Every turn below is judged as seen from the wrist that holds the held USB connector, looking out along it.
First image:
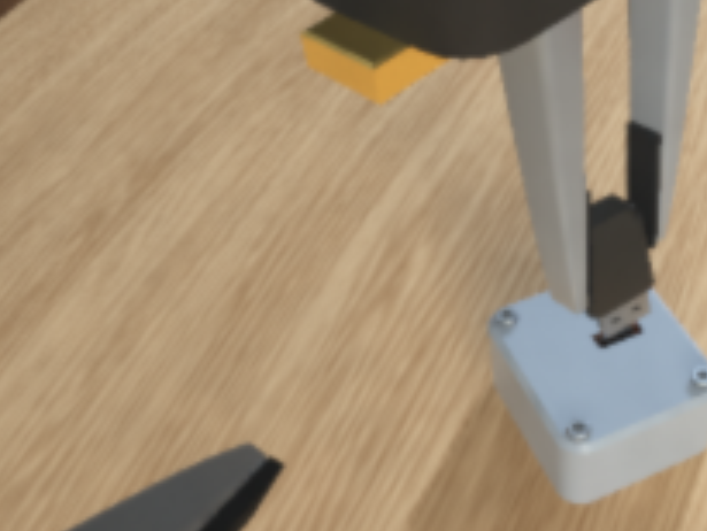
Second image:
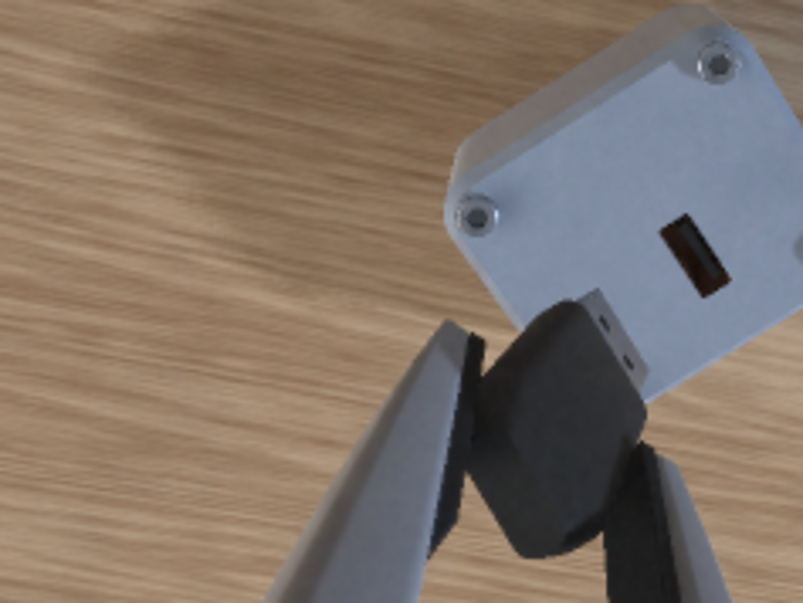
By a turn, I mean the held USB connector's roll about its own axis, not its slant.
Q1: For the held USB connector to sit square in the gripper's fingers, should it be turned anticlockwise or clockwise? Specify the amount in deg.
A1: Anticlockwise, 21°
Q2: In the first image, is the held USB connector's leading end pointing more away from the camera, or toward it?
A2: Away
